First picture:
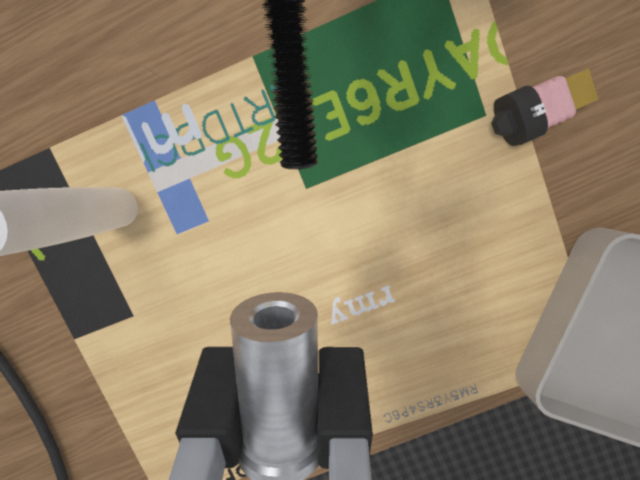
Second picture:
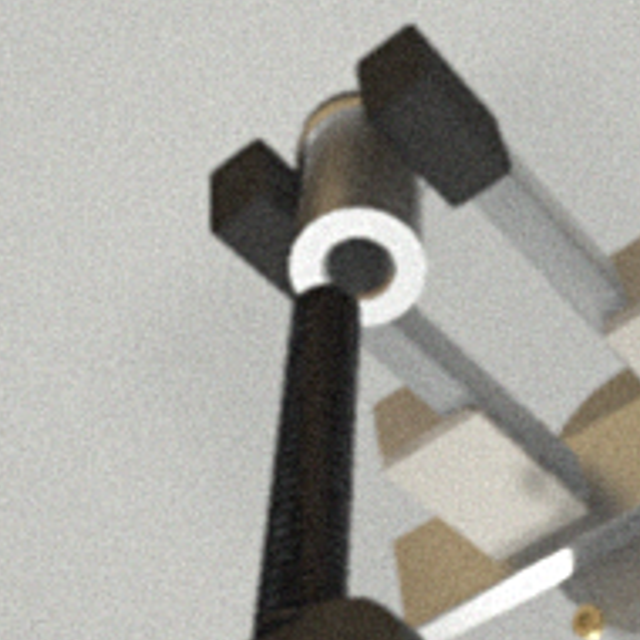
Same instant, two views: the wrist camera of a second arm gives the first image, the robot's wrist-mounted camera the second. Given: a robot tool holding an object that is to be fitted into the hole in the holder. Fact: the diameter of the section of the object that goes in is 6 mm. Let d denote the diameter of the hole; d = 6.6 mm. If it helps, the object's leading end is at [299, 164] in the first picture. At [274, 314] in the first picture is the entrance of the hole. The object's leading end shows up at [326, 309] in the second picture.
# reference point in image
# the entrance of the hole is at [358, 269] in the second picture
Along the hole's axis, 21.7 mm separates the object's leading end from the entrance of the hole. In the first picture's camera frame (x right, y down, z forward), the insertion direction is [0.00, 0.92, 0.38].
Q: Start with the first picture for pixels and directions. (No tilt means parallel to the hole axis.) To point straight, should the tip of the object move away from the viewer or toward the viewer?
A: toward
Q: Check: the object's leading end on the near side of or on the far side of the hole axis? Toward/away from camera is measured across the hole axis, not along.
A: Far side
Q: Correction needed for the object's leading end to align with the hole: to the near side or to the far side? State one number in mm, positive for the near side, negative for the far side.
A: +7.5
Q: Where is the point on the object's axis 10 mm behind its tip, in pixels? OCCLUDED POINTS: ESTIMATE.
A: [292, 94]
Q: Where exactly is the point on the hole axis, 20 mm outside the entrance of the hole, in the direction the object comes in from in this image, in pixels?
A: [267, 188]
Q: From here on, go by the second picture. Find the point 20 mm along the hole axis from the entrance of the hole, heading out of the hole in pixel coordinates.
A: [351, 384]
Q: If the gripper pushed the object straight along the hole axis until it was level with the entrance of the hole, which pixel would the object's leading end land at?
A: [338, 191]
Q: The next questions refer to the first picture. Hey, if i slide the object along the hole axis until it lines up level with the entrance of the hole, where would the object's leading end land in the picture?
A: [302, 288]
